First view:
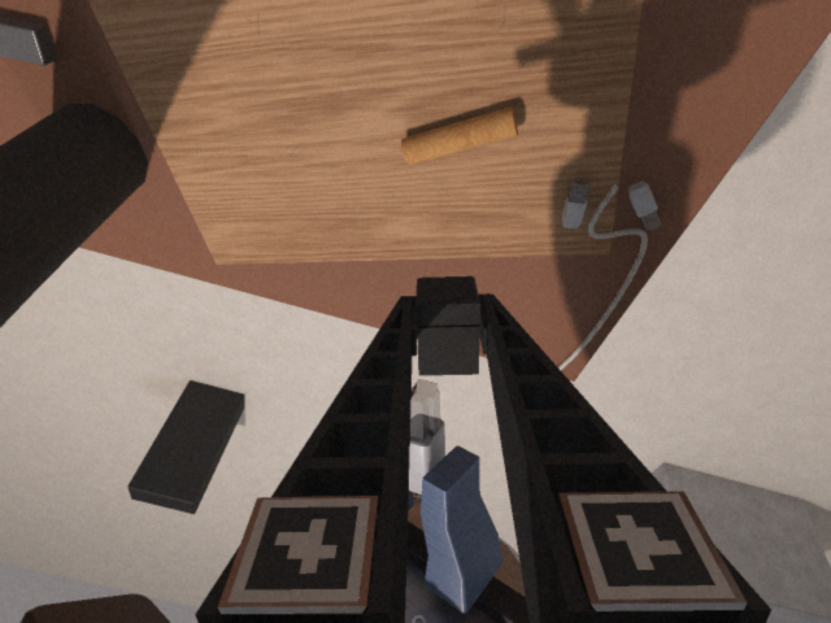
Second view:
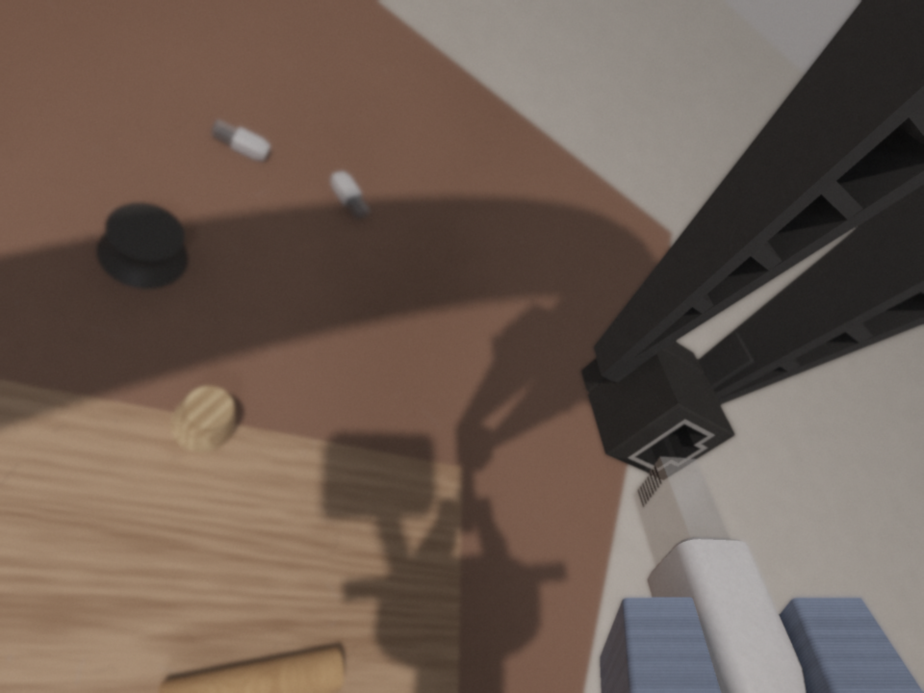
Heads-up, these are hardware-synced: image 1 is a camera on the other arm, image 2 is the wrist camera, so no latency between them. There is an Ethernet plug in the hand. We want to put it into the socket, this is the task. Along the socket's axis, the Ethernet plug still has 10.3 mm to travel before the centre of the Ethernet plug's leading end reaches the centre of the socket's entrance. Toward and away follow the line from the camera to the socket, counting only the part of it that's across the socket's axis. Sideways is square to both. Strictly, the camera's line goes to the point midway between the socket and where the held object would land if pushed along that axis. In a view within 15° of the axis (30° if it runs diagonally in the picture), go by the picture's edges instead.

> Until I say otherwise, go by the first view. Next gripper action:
Roll the Ethernet plug 25° clockwise, as seen from its tail end. Shift the Ethernet plug 8.6 mm right and 1.0 mm farther from the camera. Then guide it straight in.
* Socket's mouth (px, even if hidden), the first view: [447, 359]
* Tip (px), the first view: [420, 390]
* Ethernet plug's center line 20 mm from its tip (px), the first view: [422, 440]
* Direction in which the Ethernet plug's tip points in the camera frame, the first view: [-0.04, -0.89, -0.45]
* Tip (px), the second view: [662, 476]
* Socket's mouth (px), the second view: [670, 446]
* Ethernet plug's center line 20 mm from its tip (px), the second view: [705, 592]
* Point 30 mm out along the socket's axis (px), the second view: [733, 604]
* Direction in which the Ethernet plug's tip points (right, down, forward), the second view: [-0.07, -0.69, 0.72]
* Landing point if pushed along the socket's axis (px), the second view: [645, 429]
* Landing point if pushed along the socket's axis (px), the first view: [419, 362]

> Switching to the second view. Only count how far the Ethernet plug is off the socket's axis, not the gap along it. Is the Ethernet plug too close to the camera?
Yes.

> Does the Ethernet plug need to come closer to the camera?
No.

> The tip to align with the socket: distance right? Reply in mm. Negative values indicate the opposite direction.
3.2

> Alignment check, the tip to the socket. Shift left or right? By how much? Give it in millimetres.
3.2 mm right
